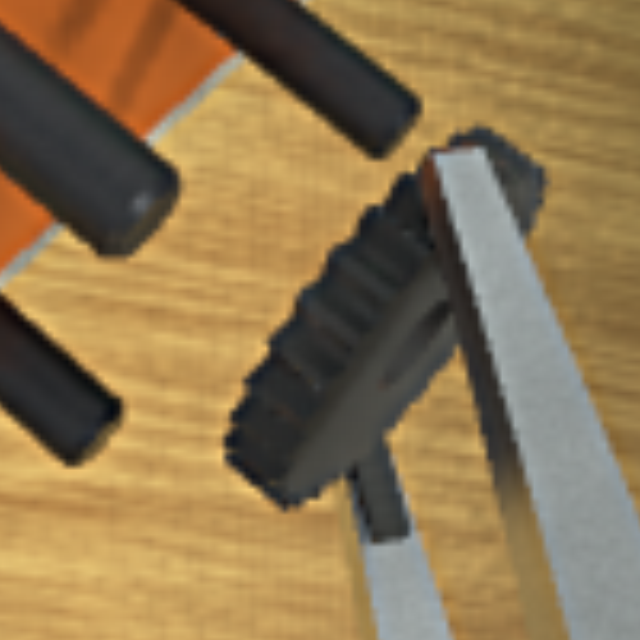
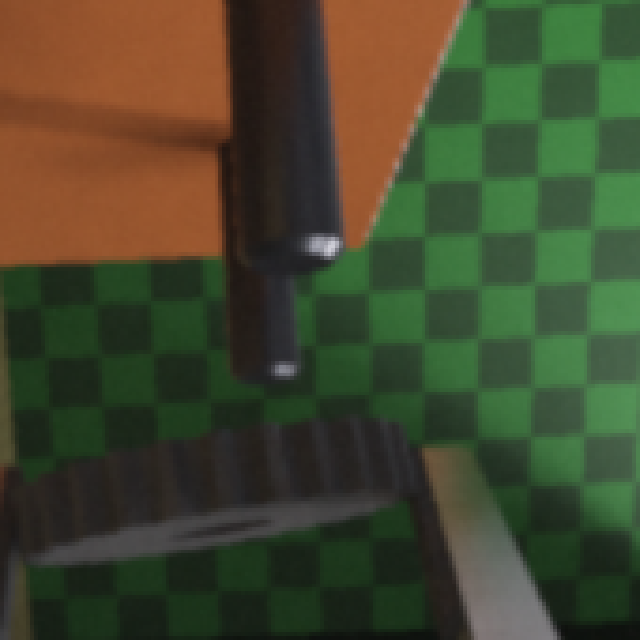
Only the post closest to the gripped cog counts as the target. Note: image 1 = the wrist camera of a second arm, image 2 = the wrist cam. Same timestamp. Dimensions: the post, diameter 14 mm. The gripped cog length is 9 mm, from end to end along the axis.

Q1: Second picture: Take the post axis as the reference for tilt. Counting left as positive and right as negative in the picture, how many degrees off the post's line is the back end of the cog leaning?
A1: -7°
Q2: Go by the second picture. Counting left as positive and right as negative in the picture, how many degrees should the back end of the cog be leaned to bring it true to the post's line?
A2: 7°
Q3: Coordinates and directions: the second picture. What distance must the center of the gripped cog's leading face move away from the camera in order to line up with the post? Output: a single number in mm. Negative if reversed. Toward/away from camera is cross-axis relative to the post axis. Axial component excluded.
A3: -15
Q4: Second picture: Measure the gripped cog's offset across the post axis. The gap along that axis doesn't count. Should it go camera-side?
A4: Yes.
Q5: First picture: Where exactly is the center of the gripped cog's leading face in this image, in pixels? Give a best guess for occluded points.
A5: [362, 300]
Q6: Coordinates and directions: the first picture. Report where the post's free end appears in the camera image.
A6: [150, 223]
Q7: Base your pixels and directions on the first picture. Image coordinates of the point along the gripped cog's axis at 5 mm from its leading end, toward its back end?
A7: [393, 324]
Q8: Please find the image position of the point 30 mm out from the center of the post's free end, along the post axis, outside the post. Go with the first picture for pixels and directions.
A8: [344, 388]
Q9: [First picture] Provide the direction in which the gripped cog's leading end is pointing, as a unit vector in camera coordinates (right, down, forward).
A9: [-0.72, -0.60, 0.35]
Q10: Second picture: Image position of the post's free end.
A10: [292, 264]
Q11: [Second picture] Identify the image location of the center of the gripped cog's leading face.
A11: [209, 464]
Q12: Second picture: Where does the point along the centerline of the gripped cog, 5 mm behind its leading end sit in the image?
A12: [215, 501]
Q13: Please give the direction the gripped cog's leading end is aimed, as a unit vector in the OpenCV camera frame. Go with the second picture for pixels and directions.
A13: [-0.16, -0.93, 0.34]
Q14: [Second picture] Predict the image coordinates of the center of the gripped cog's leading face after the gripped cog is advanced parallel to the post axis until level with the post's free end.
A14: [201, 300]
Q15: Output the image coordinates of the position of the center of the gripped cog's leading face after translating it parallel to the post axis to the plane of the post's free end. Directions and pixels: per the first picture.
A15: [224, 184]
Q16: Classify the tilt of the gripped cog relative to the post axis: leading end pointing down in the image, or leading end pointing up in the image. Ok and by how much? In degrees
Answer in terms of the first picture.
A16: Down, 2°
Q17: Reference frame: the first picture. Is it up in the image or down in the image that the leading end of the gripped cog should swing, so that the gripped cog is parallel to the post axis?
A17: Up
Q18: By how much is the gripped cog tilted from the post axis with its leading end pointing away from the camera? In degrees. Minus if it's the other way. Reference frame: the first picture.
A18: +7
